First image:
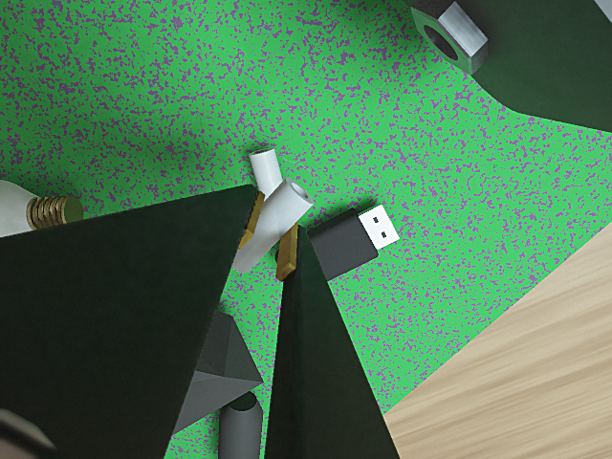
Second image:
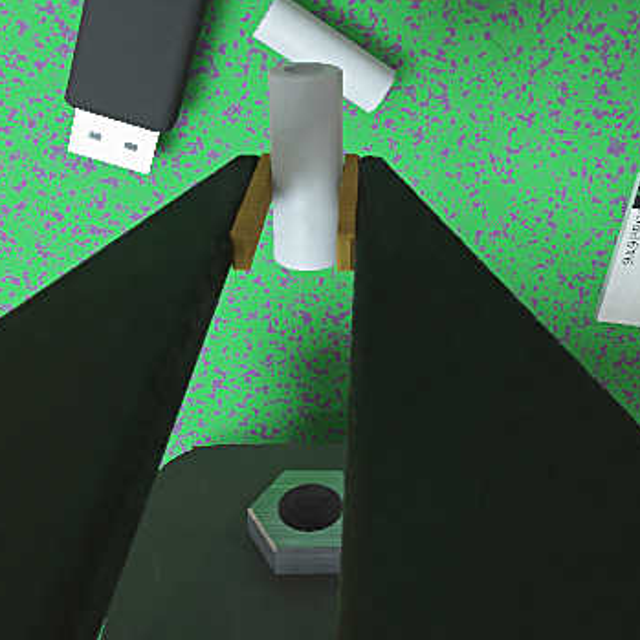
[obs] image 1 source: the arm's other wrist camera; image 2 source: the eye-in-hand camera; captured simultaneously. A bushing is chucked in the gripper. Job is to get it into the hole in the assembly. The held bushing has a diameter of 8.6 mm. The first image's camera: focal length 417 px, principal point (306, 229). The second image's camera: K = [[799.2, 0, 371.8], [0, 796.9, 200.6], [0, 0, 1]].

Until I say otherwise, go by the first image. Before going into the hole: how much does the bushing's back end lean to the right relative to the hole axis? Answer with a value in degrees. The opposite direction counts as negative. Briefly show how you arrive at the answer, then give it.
Tip at (300, 190)
20 mm back along its center line: (244, 250)
If it were straight, that would be at (243, 250)
The difference has a component of 0.4 px to the right
At about 4.2 px/mm, that's 0.4 / 4.2 = 0.1 mm
Its back end leans asin(0.1 / 20) = 0° that way
Answer: 0

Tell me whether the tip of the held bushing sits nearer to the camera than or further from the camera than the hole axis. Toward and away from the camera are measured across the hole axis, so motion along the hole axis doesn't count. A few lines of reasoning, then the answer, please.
The first image: tip at (300, 190), hole at (440, 43)
The second image: tip at (308, 255), hole at (310, 506)
Let g be the gap along the axis, d the offset away from the first image's camera, and s the offset to the right in the first image
s ≈ -0.1 mm
In the first image it looks 40.3 mm out along the axis: 0.98 g + 0.21 d = 40.3
In the second image it looks 29.6 mm out along the axis: 0.73 g + 0.68 d - 0.08 s = 29.6
Solving: g = 41.3 mm, d = -0.8 mm
Answer: nearer
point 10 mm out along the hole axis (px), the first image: (403, 82)
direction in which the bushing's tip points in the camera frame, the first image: [0.67, -0.69, -0.28]
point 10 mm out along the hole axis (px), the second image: (309, 451)
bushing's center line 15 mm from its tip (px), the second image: (306, 141)
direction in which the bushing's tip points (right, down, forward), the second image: [-0.01, 0.93, 0.38]
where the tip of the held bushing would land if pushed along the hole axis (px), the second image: (312, 511)
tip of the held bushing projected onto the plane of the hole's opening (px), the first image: (441, 41)
